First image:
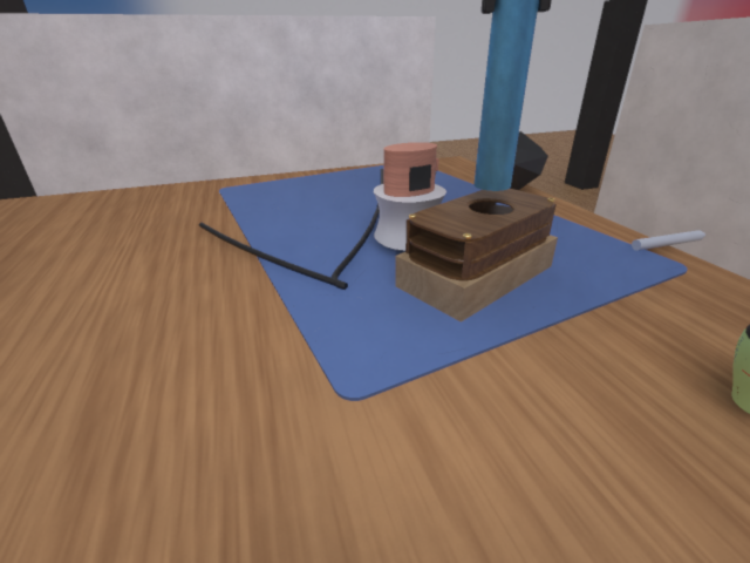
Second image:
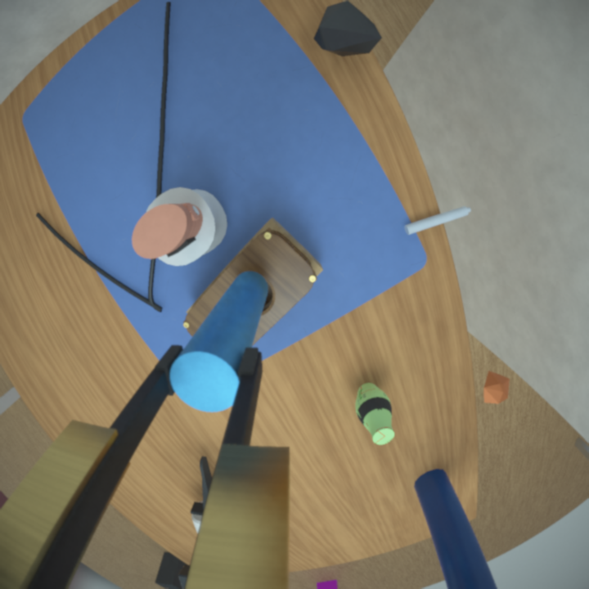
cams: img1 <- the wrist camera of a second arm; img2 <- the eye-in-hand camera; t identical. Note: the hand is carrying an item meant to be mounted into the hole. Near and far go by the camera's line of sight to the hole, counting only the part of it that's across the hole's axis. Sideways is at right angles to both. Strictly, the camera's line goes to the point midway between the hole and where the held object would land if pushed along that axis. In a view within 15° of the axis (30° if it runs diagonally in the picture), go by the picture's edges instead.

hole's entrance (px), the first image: [491, 206]
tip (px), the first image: [491, 185]
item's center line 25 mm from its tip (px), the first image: [496, 148]
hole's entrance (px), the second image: [252, 295]
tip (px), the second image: [250, 288]
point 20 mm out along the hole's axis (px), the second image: [248, 304]
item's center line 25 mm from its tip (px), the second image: [244, 299]
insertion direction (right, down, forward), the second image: [0.00, -0.29, 0.96]
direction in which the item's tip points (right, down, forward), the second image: [0.00, -0.29, 0.96]
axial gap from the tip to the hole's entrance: 11.8 mm
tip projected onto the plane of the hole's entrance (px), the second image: [252, 284]
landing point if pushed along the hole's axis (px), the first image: [489, 202]
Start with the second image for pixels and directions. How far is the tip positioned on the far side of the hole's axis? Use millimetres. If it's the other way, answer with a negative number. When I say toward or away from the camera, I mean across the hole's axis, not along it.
-8.2
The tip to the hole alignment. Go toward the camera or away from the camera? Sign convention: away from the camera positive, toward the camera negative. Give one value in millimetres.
8.2
